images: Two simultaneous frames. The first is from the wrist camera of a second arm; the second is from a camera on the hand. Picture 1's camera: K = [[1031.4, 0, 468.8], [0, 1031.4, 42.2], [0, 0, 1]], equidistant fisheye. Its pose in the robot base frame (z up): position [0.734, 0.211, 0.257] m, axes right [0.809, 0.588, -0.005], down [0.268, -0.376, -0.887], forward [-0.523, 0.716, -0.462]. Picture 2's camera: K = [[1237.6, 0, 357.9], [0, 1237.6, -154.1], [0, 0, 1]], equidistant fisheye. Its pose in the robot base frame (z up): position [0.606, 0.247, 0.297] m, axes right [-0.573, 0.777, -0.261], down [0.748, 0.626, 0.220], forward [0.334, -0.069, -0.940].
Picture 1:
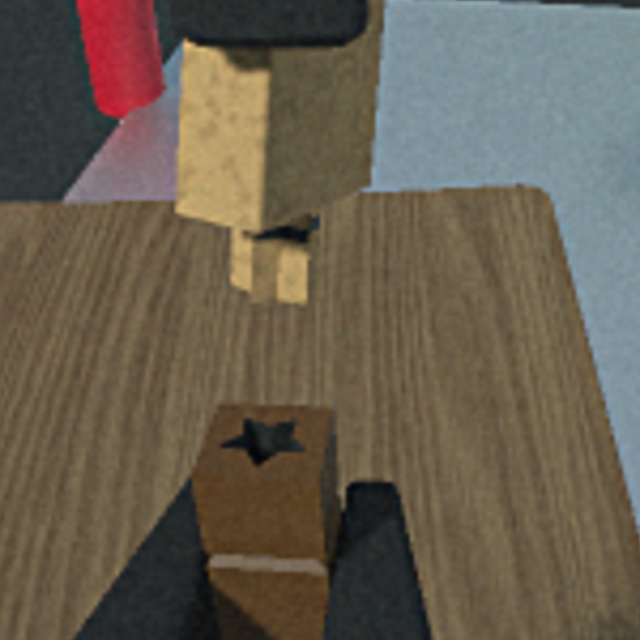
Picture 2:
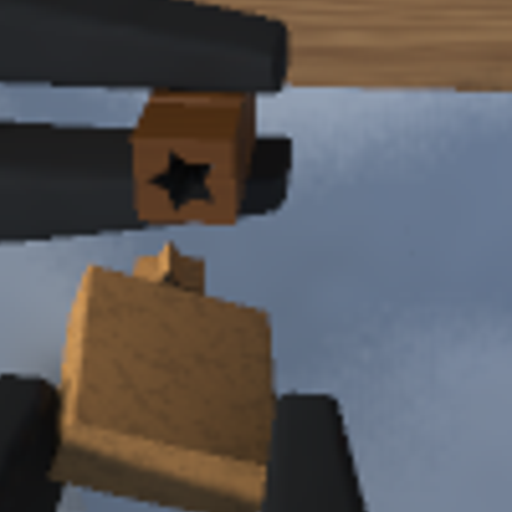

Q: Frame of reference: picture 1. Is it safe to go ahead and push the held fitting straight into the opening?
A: Not yet. Tilt the held fitting's back end 7° left and 6° closer to the camera, pivoting on its leading end. Turn it 21° counterclockwise, as seen from its back end. Move the held fitting 2.0 mm left. Then slide it straight in.
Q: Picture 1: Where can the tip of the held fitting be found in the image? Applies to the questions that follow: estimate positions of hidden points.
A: (275, 291)
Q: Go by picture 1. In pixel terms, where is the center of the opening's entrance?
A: (265, 439)
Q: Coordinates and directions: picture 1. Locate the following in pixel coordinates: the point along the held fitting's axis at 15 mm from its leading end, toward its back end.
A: (285, 104)
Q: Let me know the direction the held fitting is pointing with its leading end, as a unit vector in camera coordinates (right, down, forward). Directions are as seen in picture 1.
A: [-0.09, 0.99, 0.11]
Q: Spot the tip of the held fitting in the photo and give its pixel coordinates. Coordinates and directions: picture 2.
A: (170, 267)
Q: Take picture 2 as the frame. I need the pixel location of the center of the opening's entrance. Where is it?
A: (184, 181)
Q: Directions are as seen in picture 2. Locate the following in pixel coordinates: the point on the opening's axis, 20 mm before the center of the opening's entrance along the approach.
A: (152, 284)
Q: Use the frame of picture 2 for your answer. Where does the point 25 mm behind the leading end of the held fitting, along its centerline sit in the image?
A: (165, 451)
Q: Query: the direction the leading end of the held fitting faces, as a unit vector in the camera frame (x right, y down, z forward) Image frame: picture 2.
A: [-0.11, -0.32, 0.94]
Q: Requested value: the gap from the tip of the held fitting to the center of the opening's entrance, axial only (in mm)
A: 14.1 mm
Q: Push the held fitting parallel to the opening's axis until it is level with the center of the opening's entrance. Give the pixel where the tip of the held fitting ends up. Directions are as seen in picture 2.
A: (190, 197)
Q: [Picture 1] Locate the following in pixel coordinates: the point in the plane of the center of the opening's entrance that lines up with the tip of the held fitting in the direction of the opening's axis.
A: (288, 436)
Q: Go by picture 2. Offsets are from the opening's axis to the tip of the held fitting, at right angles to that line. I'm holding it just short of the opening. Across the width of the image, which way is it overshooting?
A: To the right.
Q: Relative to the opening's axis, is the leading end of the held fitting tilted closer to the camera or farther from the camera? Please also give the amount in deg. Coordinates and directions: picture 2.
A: Closer, 3°
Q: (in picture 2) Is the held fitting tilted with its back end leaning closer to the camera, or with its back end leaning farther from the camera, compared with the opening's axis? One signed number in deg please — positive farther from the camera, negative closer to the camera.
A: +3
